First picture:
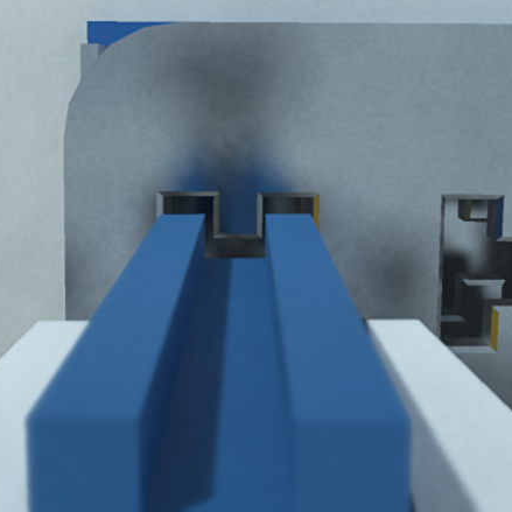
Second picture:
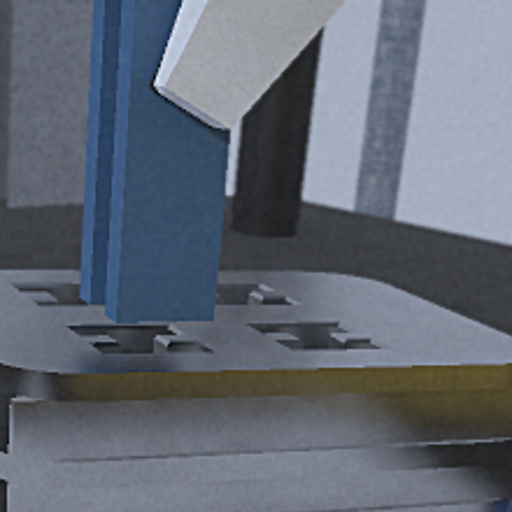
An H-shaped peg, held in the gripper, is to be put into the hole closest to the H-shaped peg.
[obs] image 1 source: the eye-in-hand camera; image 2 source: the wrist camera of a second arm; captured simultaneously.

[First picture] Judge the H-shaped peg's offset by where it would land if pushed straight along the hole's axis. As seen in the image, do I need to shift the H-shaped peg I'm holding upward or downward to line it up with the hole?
upward
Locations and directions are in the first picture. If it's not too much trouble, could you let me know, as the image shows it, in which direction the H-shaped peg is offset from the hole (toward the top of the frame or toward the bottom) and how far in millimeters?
Toward the bottom of the frame, 1 mm
